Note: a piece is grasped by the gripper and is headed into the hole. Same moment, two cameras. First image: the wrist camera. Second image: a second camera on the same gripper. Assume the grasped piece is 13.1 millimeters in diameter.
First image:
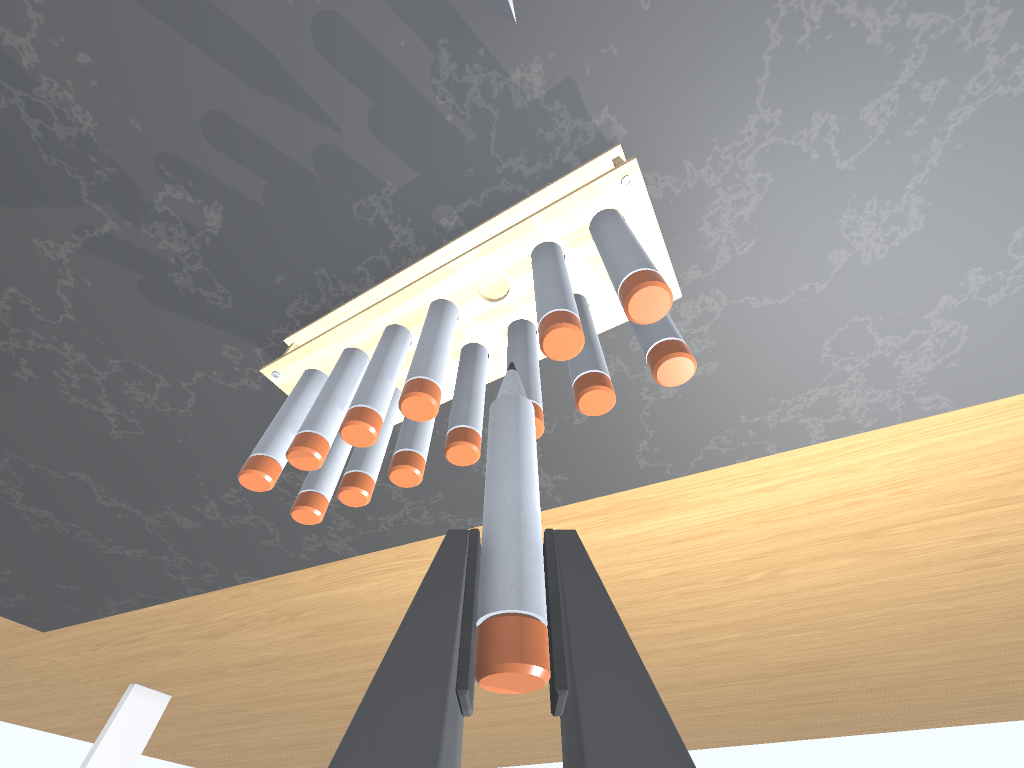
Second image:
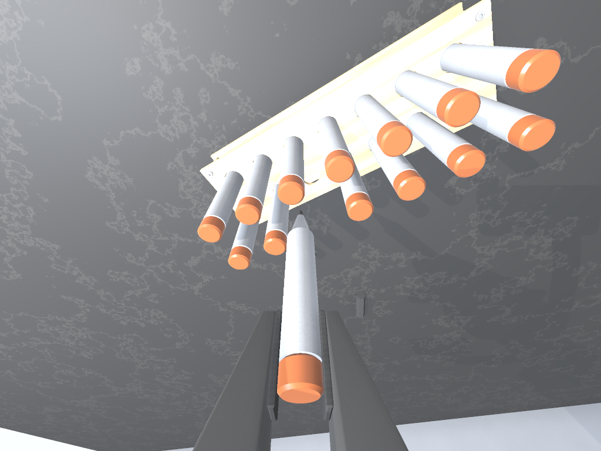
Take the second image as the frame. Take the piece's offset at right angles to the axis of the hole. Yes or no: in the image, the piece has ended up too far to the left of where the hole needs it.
Yes
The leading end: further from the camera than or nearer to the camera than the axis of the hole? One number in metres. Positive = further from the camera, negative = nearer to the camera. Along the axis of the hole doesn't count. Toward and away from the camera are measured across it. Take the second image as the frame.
-0.004
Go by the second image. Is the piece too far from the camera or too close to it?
Too close to the camera, by 4 mm.
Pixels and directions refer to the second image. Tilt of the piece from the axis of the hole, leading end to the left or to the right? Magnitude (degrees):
0.0°
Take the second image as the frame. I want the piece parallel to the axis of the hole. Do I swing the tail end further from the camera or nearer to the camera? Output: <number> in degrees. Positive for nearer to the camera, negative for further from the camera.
-0.6
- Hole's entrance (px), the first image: (493, 287)
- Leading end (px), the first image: (511, 363)
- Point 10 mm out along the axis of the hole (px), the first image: (492, 298)
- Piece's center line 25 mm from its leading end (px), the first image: (511, 414)
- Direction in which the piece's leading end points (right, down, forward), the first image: [0.00, -0.63, 0.78]
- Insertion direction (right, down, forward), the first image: [0.00, -0.62, 0.78]
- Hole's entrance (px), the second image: (311, 176)
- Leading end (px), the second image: (300, 211)
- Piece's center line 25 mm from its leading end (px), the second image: (300, 240)
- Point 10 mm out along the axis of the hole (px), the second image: (311, 183)
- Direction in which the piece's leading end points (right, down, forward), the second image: [0.00, -0.61, 0.79]
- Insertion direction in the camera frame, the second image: [0.00, -0.62, 0.79]
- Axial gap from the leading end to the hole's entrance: 0.050 m
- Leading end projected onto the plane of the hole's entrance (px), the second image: (300, 171)
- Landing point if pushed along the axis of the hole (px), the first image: (511, 295)
